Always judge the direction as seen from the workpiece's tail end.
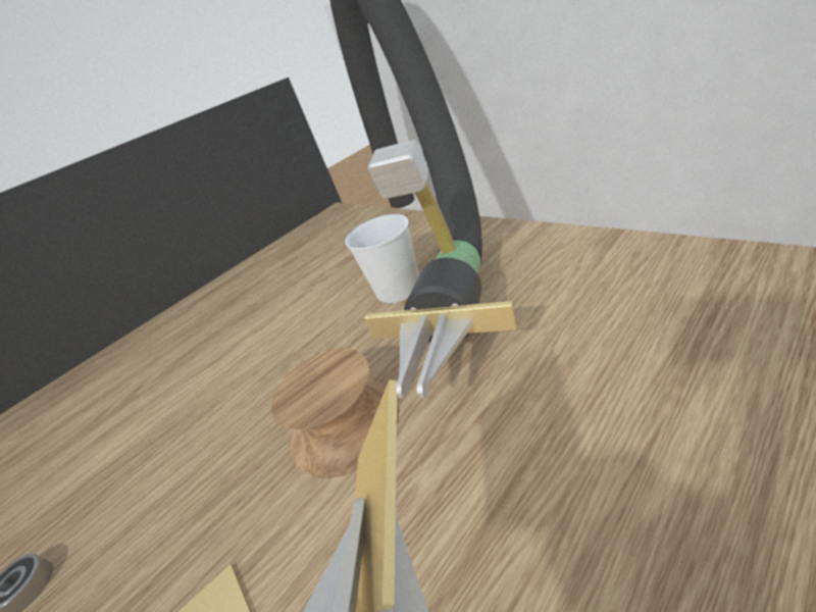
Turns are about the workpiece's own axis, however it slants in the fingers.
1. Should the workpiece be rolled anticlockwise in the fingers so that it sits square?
Yes
